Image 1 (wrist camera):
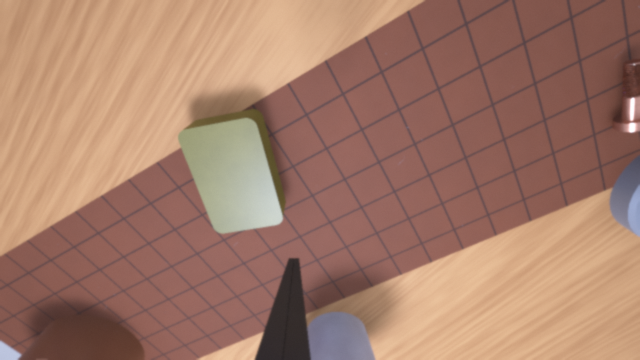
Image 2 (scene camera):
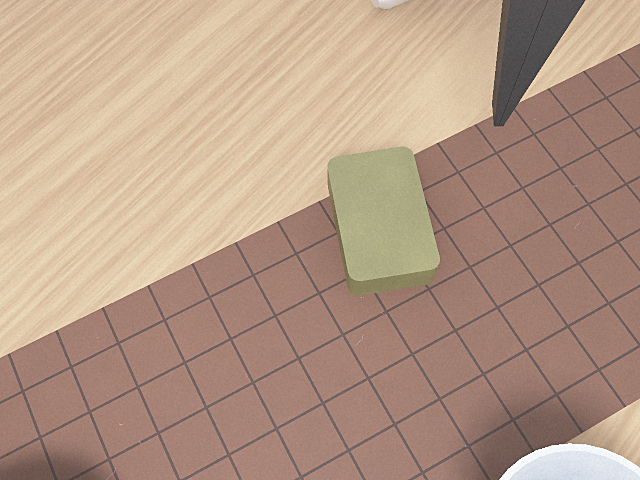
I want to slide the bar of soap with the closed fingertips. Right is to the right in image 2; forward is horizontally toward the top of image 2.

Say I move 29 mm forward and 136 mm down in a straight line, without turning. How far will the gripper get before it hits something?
About 124 mm
